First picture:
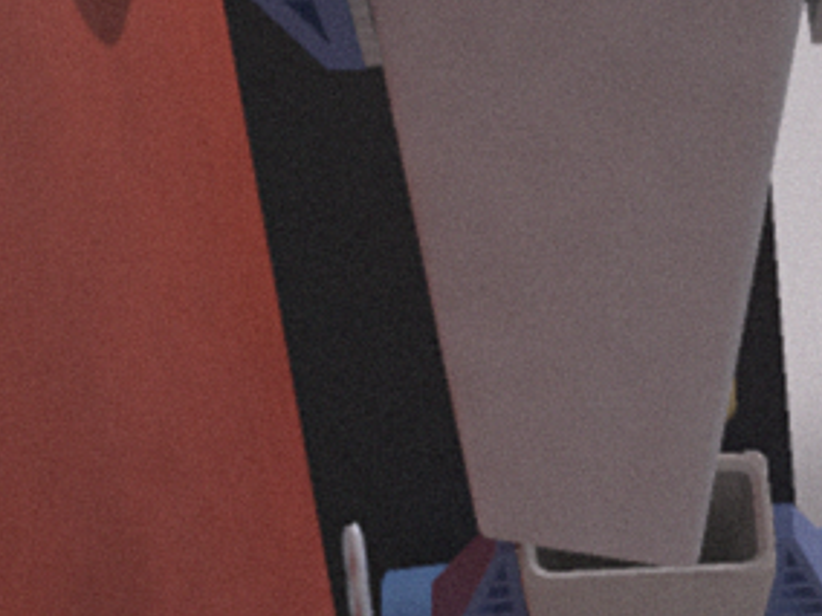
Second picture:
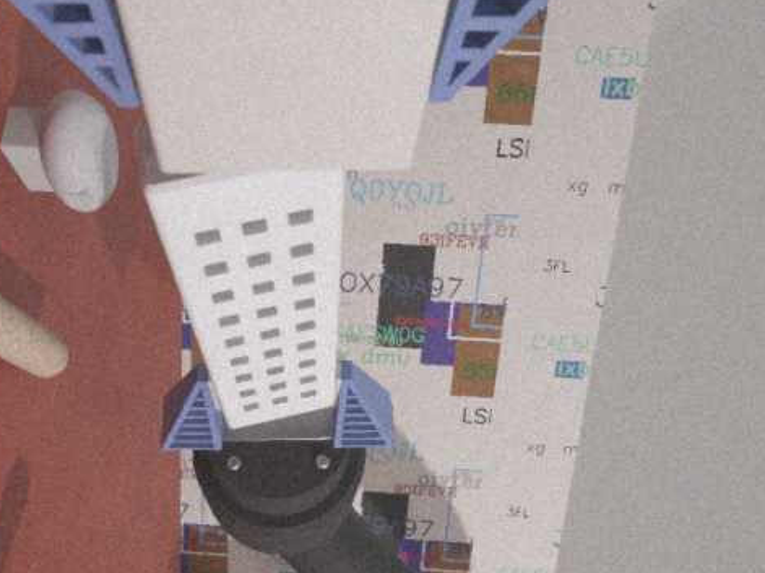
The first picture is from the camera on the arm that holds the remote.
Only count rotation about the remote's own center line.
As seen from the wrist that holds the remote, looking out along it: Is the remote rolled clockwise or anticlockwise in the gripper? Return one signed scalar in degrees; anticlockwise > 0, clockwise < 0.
-12
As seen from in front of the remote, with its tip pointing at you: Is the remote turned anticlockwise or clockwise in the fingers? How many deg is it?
12 degrees anticlockwise
